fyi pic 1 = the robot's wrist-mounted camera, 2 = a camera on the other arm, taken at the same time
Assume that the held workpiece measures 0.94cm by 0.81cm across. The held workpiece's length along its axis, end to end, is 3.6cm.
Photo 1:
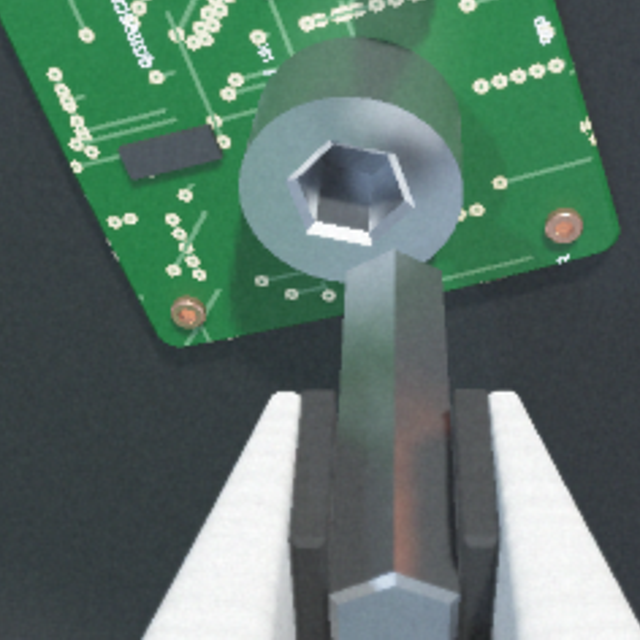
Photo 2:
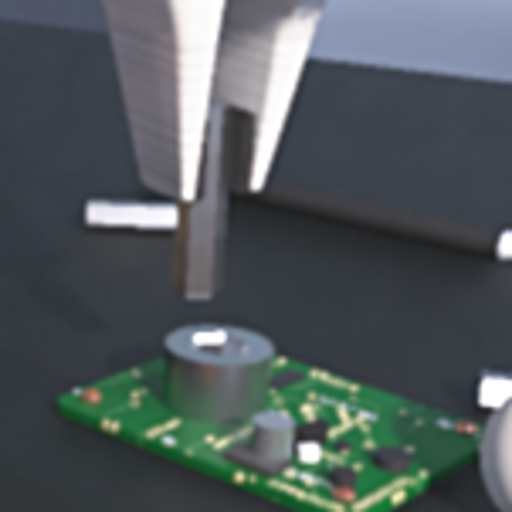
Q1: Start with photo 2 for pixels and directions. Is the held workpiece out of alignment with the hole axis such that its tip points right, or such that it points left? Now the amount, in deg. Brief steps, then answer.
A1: Tip at [196, 291]
30 mm back along its center line: [205, 135]
If it were straight, that would be at [209, 134]
The difference has a component of 4.4 px left
At about 5.5 px/mm, that's 4.4 / 5.5 = 0.8 mm
Its tail end leans asin(0.8 / 30) = 2° that way, so its tip points right
So: Right, 2 degrees
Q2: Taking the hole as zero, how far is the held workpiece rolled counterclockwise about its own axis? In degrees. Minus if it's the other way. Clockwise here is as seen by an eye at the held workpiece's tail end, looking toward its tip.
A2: -17
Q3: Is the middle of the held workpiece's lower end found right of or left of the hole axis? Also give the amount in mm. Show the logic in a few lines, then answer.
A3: Tip at [196, 291], hole at [219, 344]
Gap along the axis ≈ 10.5 mm
Pushed straight in, it lands at [192, 343]
Its miss has a component of 27.3 px left
Scale that way ≈ 5.19 px/mm
Offset = 27.3 / 5.19 = 5.3 mm
So: Left, 5.3 mm
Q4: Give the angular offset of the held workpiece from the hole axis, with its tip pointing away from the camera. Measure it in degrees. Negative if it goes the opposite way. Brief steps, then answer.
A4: If it were straight, the held workpiece would be seen about 71° from end-on
It's seen about 70° from end-on
Its tail end leans 71 - 70 = 1° toward the camera, so its tip points away from the camera
So: +1
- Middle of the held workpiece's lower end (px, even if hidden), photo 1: [394, 288]
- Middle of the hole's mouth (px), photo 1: [350, 194]
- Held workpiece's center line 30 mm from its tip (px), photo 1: [394, 550]
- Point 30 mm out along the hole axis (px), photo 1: [322, 416]
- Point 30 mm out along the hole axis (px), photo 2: [233, 193]
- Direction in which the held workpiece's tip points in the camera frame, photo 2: [-0.03, 0.90, 0.44]
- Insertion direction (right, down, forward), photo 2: [-0.06, 0.91, 0.41]
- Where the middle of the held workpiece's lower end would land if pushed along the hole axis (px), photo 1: [398, 220]
